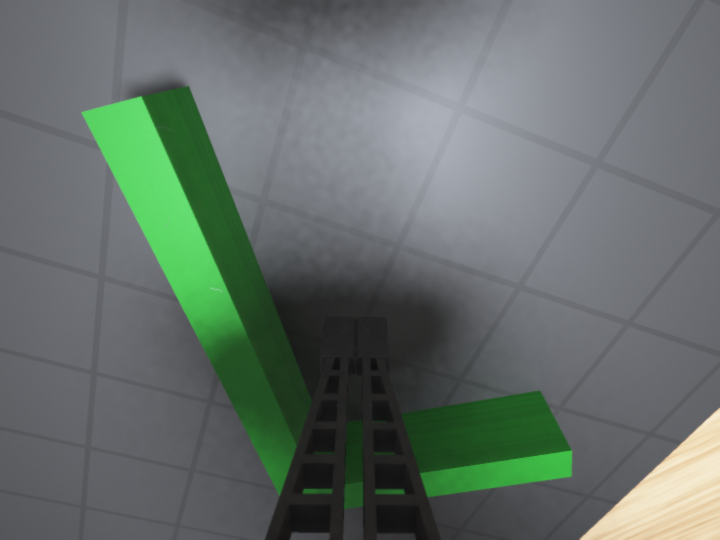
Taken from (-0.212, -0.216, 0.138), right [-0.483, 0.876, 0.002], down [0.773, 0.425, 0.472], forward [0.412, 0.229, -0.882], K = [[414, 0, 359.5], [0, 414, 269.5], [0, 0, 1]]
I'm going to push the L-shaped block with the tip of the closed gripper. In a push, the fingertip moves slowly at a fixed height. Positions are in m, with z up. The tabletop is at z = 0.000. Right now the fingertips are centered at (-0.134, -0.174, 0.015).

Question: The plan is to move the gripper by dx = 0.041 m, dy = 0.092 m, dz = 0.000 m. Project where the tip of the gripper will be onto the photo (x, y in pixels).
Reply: (491, 470)

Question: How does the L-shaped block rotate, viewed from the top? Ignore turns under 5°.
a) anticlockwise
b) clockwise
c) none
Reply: b
